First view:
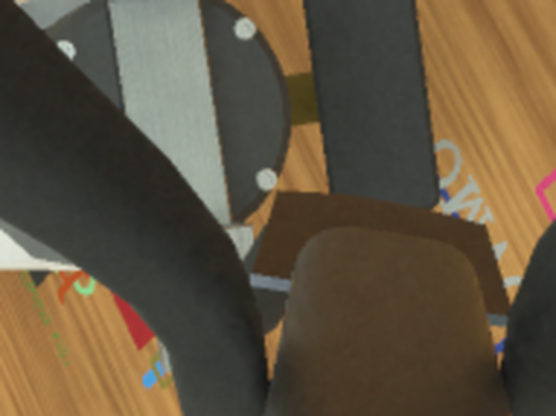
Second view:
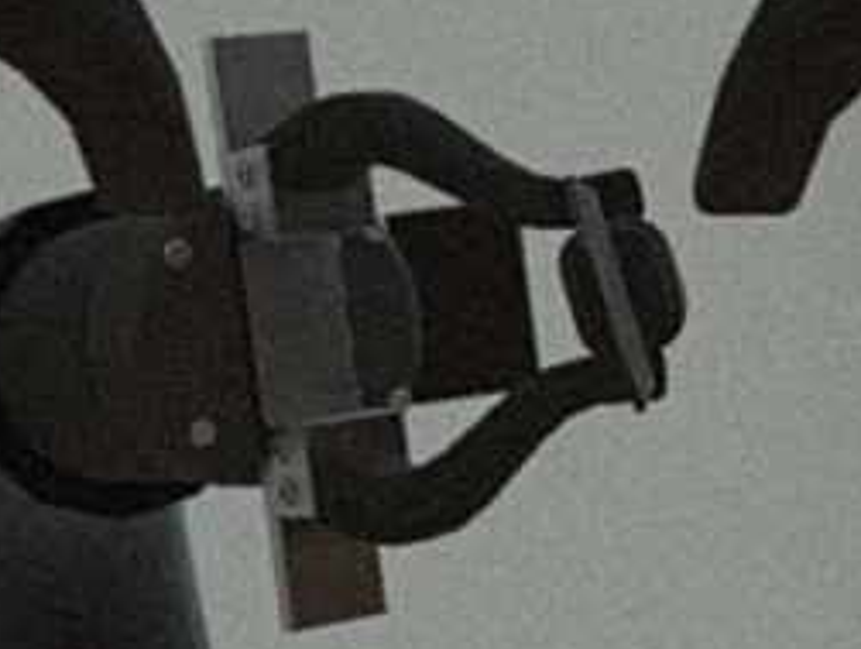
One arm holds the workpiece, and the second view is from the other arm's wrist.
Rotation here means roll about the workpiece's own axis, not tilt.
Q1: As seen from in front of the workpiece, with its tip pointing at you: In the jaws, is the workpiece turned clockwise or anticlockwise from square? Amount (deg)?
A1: Anticlockwise, 10°
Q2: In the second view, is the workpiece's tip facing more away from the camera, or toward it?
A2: Toward
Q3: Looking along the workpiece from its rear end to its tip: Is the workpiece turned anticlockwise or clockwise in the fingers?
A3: Clockwise
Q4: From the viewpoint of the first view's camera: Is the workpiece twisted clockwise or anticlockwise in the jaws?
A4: Clockwise
